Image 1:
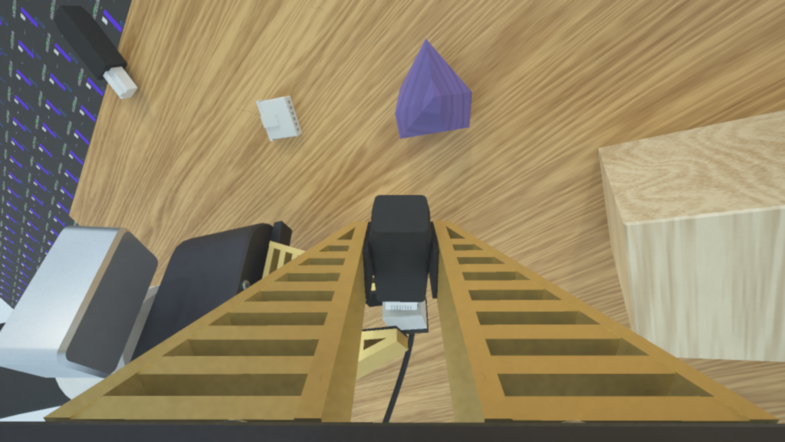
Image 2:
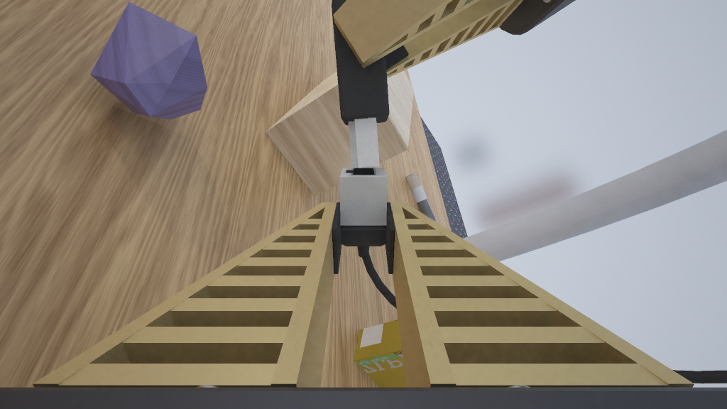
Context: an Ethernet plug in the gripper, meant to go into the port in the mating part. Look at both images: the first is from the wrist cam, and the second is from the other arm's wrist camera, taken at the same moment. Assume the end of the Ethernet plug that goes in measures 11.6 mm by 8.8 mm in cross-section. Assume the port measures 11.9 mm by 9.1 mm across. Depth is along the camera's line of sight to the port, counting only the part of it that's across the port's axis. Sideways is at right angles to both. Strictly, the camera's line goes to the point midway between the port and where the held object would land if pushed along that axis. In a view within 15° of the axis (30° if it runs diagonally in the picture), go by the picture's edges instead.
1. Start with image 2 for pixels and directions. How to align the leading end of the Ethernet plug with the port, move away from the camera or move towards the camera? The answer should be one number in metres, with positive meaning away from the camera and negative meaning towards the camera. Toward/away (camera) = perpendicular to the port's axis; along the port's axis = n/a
-0.0002

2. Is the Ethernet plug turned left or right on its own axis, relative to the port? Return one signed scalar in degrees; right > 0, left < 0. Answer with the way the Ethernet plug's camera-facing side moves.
-1

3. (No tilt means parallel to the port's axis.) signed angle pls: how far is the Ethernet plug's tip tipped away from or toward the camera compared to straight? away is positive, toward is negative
-10°

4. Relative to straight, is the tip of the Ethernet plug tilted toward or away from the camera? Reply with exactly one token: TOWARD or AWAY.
TOWARD

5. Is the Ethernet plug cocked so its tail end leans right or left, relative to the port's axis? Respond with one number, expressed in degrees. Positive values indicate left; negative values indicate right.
+5

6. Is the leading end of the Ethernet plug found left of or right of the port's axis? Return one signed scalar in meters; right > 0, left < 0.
+0.0018

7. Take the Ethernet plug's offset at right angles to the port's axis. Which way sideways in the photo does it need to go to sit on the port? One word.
left

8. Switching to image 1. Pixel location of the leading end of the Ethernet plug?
(401, 301)

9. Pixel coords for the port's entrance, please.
(401, 298)

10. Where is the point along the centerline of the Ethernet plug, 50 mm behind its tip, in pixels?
(400, 221)

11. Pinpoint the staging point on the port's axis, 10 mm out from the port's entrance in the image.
(396, 288)

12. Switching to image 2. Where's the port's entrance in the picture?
(363, 171)

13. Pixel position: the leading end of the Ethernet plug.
(369, 167)

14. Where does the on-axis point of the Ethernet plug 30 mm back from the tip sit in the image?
(361, 72)

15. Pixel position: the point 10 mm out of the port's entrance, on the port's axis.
(363, 140)

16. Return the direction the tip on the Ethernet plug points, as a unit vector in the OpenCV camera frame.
[0.08, 0.99, 0.11]

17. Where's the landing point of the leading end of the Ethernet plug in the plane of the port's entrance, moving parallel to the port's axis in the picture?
(369, 171)

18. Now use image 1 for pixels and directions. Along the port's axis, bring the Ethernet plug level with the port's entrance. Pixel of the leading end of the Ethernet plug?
(401, 303)

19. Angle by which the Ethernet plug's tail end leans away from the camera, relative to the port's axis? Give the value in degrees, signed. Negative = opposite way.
0

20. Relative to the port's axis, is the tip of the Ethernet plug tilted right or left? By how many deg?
Left, 11 deg

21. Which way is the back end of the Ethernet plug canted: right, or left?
It's canted right.
